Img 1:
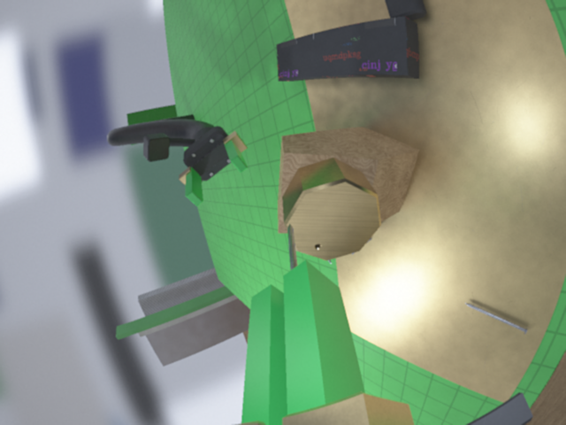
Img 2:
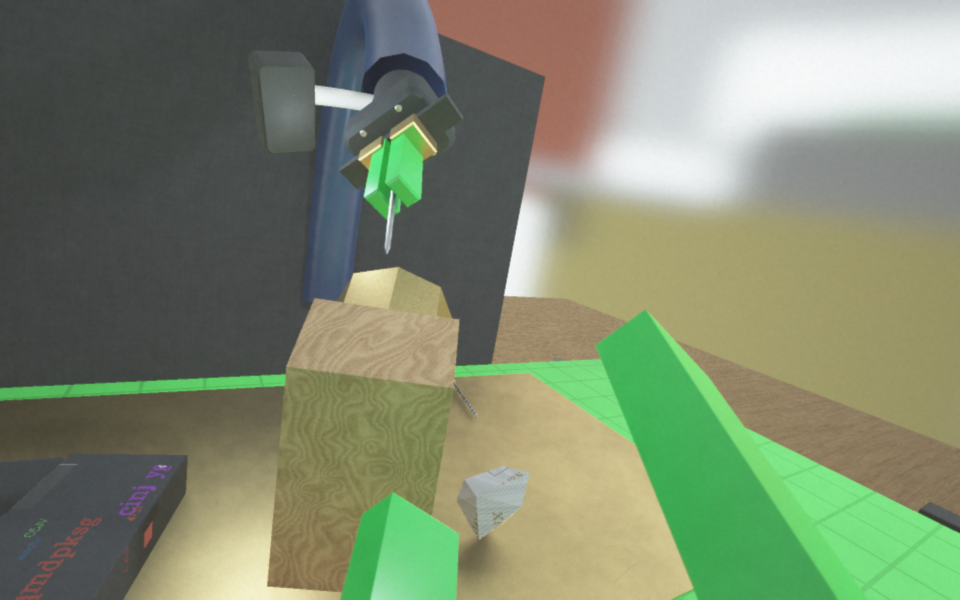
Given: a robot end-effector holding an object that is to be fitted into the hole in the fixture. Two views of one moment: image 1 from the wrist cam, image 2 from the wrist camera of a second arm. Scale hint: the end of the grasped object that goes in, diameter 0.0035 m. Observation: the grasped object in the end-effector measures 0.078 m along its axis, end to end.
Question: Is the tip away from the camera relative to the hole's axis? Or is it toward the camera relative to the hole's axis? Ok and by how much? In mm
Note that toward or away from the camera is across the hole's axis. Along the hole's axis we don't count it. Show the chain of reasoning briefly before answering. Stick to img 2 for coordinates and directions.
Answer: Img 2: tip at [386, 253], hole at [428, 301]
Img 1: tip at [289, 224], hole at [317, 246]
Let g be the gap along the axis, d the offset away from img 2's camera, and s the offset to the right in img 2
s ≈ -29.1 mm
In img 2 it looks 23.4 mm out along the axis: 0.72 g - 0.69 d - 0.05 s = 23.4
In img 1 it looks -13.3 mm across the axis (right is positive): 0.97 d - 0.22 s = -13.3
Solving: g = 11.0 mm, d = -20.3 mm
So: Toward, 20.3 mm

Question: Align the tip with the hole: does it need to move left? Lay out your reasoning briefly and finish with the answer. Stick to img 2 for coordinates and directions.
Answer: Tip at [386, 253], hole at [428, 301]
Gap along the axis ≈ 10.7 mm
Pushed straight in, it lands at [383, 266]
Its miss has a component of 51.3 px left
Scale that way ≈ 1.76 px/mm
Offset = 51.3 / 1.76 = 29.1 mm
So: No
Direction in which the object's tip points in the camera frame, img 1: [0.00, -0.48, 0.88]
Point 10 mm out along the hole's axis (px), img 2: [429, 290]
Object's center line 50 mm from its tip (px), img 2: [392, 203]
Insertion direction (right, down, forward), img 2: [-0.03, 0.71, -0.71]
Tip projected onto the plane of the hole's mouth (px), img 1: [288, 213]

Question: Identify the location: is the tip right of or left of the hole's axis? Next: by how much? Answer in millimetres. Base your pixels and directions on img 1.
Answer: Left, 15.4 mm
